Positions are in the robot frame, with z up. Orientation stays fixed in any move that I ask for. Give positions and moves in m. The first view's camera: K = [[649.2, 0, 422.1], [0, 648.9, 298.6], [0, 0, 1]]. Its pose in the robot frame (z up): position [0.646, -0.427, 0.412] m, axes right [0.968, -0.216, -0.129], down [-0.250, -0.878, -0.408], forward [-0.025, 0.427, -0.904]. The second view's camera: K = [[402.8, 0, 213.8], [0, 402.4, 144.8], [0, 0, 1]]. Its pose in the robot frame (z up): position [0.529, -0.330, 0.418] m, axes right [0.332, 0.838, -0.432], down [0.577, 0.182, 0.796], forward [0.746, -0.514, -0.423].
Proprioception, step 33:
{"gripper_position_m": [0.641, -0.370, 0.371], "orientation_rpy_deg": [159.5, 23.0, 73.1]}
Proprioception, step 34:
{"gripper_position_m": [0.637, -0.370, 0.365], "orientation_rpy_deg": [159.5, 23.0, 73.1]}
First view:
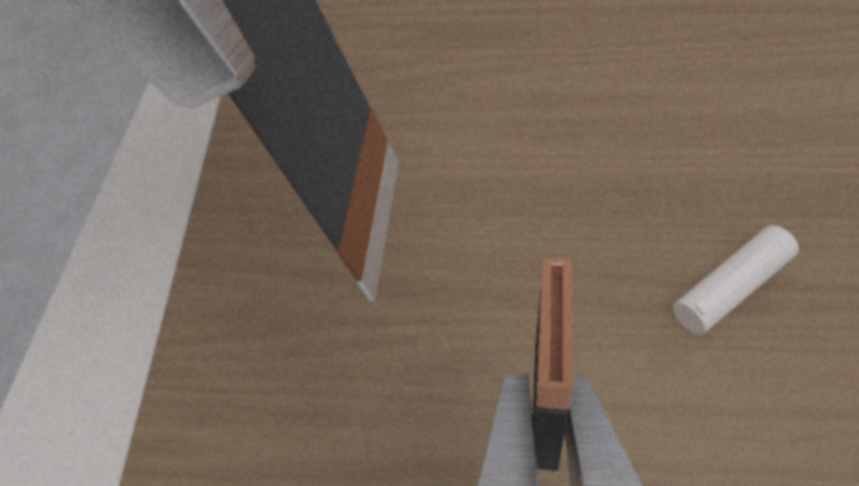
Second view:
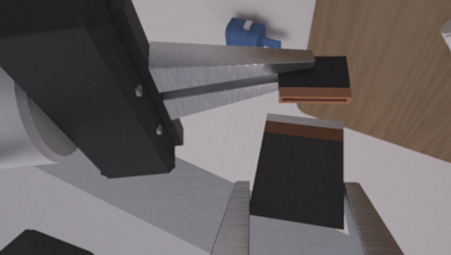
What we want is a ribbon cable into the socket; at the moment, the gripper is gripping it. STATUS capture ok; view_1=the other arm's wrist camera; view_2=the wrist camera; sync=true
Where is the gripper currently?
[0.637, -0.370, 0.365]
